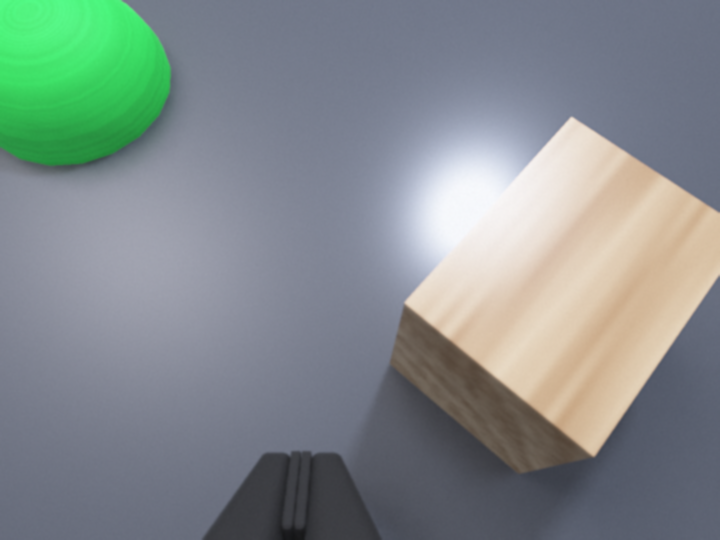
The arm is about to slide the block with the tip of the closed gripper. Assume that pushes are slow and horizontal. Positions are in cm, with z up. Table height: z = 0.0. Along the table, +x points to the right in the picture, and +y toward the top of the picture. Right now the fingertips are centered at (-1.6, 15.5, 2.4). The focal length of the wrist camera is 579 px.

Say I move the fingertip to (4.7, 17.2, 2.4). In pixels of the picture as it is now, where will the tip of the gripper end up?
(599, 392)

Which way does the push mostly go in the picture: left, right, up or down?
right

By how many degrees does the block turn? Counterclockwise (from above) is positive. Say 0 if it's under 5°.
40

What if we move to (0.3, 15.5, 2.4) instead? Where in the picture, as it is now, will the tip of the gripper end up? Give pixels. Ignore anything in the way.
(394, 478)
